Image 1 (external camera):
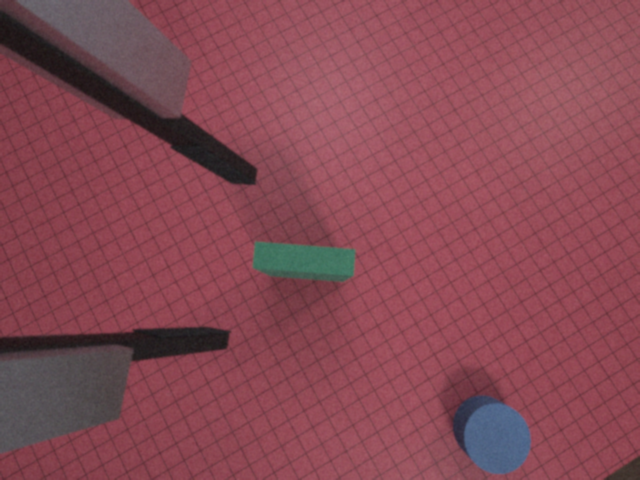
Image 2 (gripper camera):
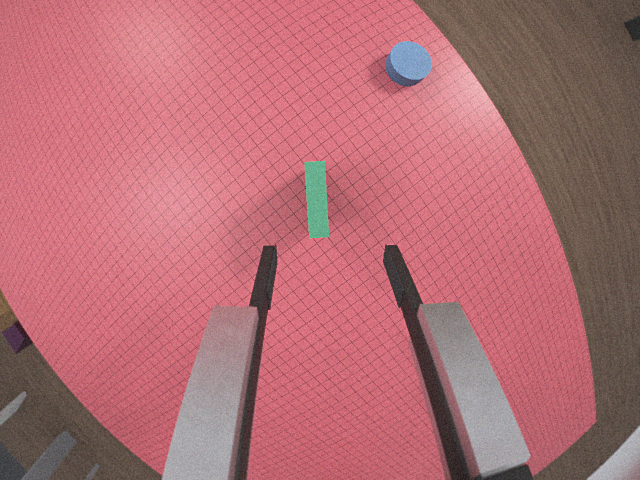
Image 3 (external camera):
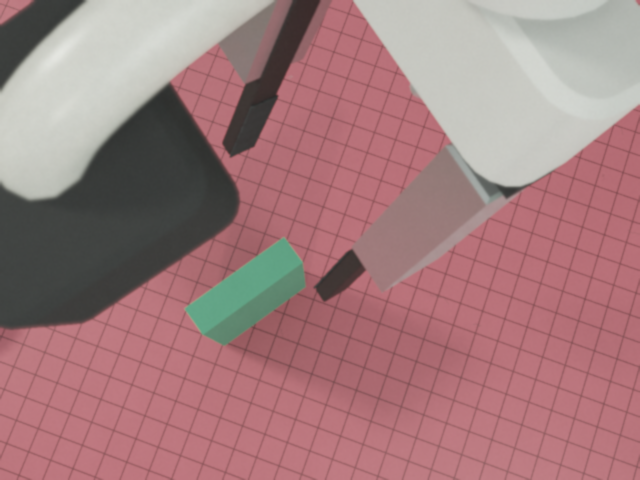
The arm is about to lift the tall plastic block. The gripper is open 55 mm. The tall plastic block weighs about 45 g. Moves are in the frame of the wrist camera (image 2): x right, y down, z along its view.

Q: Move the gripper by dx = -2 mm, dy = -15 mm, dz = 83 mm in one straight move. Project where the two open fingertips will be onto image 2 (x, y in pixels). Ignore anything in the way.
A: (289, 229) and (358, 229)

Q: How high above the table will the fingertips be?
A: 36 mm

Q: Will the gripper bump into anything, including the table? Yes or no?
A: No
